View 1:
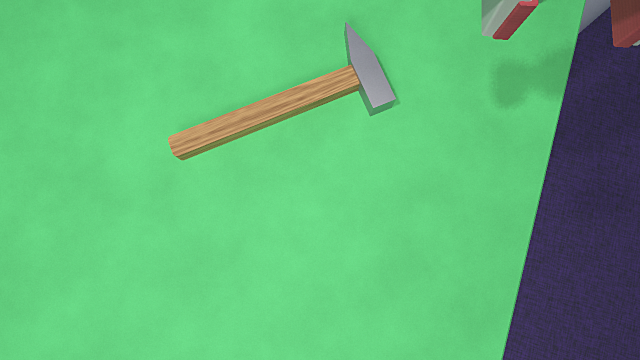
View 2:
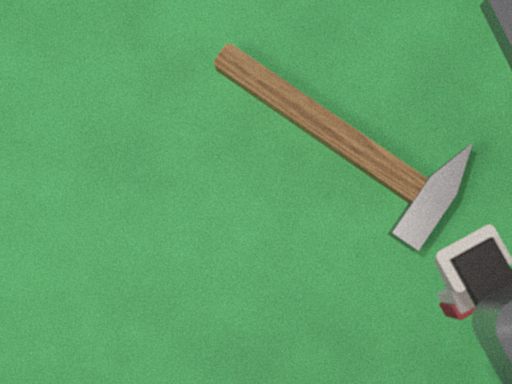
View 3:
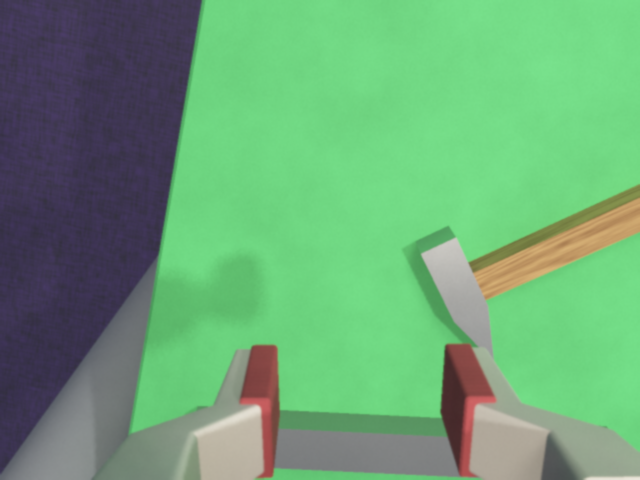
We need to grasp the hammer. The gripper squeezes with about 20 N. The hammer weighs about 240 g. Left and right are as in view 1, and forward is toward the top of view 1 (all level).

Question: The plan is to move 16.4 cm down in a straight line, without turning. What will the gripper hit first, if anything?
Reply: Nothing
